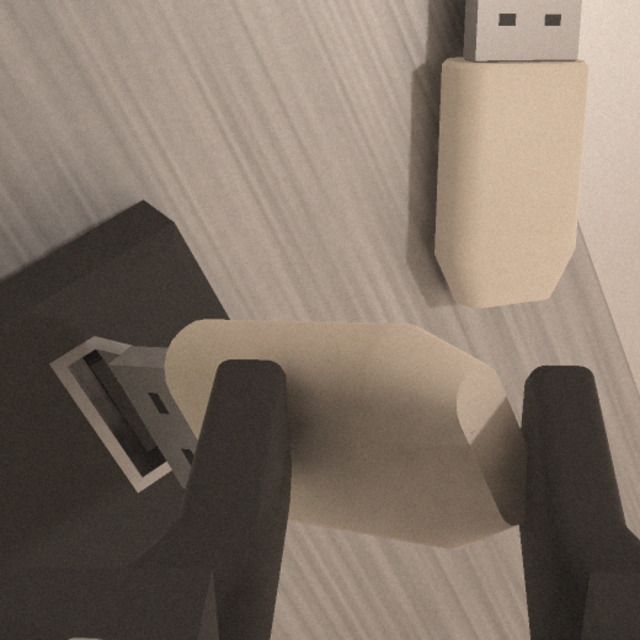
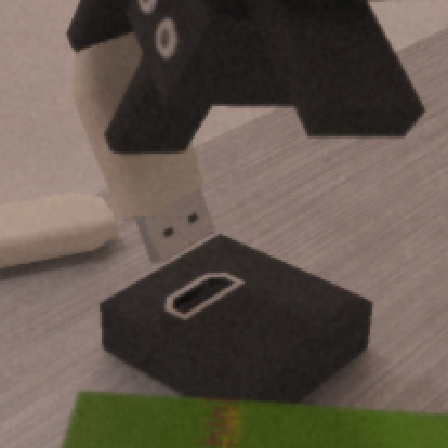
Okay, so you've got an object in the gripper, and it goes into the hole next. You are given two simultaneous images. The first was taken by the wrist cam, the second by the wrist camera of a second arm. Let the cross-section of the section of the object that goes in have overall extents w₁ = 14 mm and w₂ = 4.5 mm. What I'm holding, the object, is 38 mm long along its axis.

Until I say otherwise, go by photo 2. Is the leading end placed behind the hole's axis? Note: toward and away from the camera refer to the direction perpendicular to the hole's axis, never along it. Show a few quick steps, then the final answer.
Photo 2: leading end at (181, 247), hole at (200, 293)
Photo 1: leading end at (162, 412), hole at (128, 409)
Let g be the gap along the axis, d the offset away from photo 2's camera, and s the offset to the right in photo 2
s ≈ -3.6 mm
In photo 2 it looks 8.2 mm out along the axis: 0.84 g + 0.55 d + 0.01 s = 8.2
In photo 1 it looks 2.2 mm across the axis (right is positive): 0.63 d - 0.78 s = 2.2
Solving: g = 10.4 mm, d = -1.0 mm
Final answer: no

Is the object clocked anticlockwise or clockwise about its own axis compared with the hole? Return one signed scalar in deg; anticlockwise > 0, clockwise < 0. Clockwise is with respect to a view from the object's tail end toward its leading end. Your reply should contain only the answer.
-3

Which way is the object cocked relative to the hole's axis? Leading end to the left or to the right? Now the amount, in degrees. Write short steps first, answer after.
Leading end at (181, 247)
30 mm back along its center line: (121, 87)
If it were straight, that would be at (179, 89)
The difference has a component of 59.7 px to the left
At about 5.99 px/mm, that's 59.7 / 5.99 = 10.0 mm
Its tail end leans asin(10.0 / 30) = 19° that way, so its leading end points to the right
Final answer: 19° right

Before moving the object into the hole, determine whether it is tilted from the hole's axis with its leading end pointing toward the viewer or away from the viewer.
toward
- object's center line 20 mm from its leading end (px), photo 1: (319, 428)
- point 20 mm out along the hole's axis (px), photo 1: (192, 493)
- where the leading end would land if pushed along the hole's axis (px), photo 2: (181, 296)
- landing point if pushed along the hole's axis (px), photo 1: (130, 373)

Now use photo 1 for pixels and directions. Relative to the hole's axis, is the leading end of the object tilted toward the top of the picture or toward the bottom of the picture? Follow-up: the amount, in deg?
11° down

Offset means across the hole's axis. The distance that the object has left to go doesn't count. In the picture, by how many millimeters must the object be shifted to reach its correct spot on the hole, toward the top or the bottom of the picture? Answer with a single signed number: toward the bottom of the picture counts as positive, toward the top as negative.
+3.6 mm
